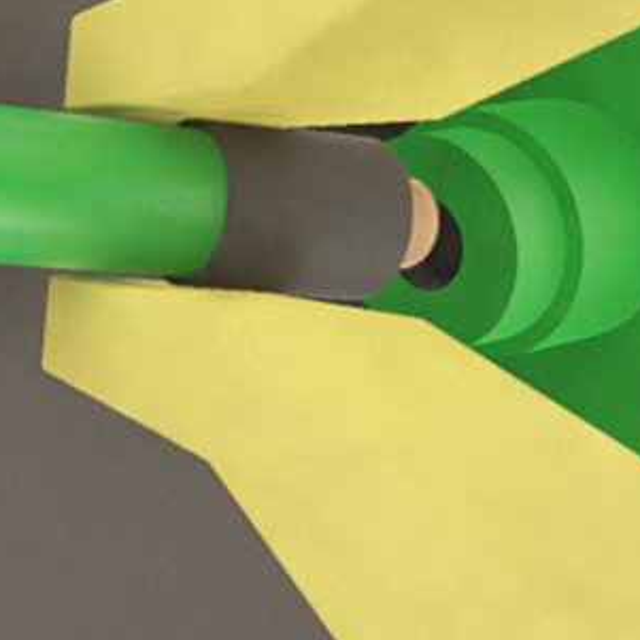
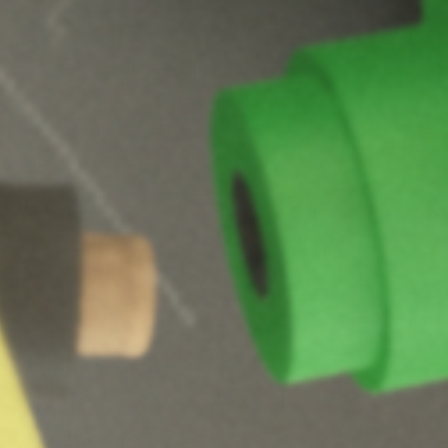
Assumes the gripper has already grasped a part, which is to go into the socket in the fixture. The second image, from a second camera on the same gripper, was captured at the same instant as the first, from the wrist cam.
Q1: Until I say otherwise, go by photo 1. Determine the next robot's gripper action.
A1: Tilt the part's back end 13° toward the bottom of the picture and 5° toward the viewer, pivoting on its leading end. Move the part 2.2 mm toward the bottom of the picture and 8.4 mm away from the viewer. Then push it straight in.
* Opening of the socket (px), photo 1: [423, 242]
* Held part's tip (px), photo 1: [407, 223]
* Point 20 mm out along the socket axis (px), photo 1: [275, 270]
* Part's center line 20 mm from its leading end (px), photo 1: [226, 206]
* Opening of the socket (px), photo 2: [249, 234]
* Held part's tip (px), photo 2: [143, 295]
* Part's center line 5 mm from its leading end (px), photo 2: [76, 292]
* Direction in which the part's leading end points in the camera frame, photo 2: [0.99, 0.07, 0.13]
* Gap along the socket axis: 10.3 mm
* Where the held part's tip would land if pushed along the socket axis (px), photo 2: [278, 268]
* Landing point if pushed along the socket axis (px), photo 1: [482, 209]

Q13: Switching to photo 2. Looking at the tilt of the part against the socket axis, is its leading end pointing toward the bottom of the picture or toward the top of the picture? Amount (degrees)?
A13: 13° down

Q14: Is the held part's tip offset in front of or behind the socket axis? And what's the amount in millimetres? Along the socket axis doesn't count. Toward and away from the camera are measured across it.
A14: 8.2 mm in front
